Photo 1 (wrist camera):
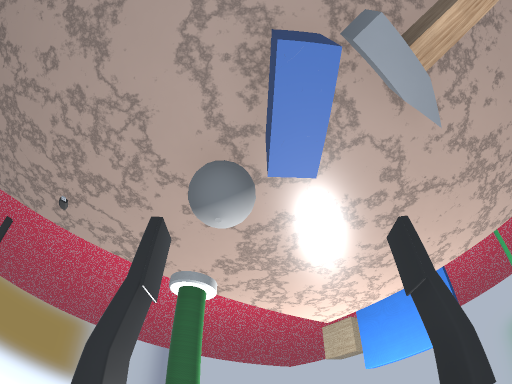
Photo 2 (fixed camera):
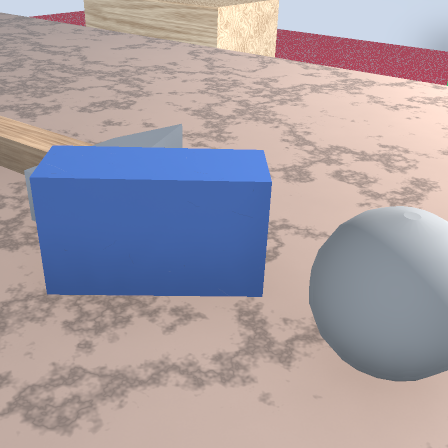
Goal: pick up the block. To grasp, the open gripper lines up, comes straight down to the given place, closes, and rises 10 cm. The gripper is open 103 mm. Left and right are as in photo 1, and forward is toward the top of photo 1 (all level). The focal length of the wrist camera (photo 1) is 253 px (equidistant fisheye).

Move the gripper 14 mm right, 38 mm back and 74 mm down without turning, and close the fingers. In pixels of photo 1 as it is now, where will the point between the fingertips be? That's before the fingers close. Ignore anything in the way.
(291, 184)

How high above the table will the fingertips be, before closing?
70 mm

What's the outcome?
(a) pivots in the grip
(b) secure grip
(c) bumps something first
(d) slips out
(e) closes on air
e

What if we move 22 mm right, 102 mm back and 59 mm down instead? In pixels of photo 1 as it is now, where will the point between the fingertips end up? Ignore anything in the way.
(295, 249)

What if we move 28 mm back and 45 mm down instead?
(275, 201)

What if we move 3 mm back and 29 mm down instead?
(280, 190)

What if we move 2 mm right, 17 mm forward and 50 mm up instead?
(311, 334)
